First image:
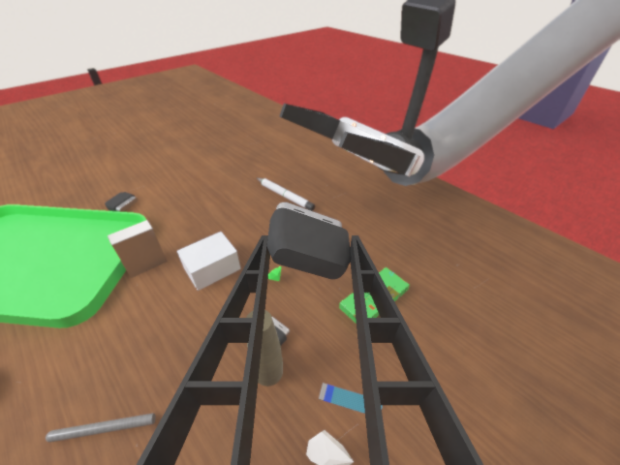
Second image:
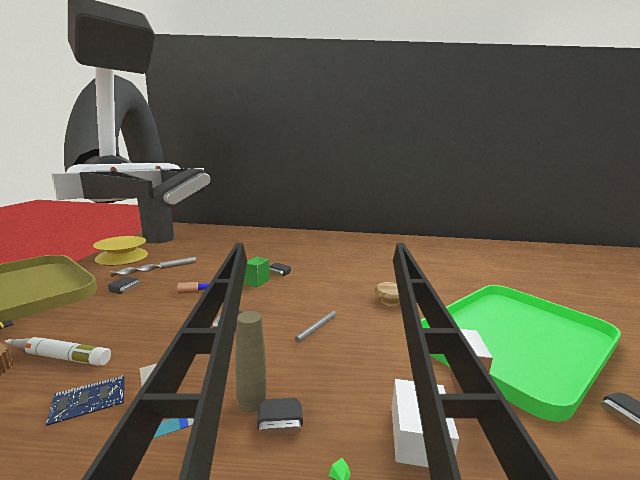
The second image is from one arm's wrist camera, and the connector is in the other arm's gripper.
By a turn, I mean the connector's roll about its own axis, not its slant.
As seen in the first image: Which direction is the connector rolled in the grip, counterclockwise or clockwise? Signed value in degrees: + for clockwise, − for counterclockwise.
25.5
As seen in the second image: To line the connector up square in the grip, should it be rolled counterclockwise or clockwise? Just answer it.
Clockwise
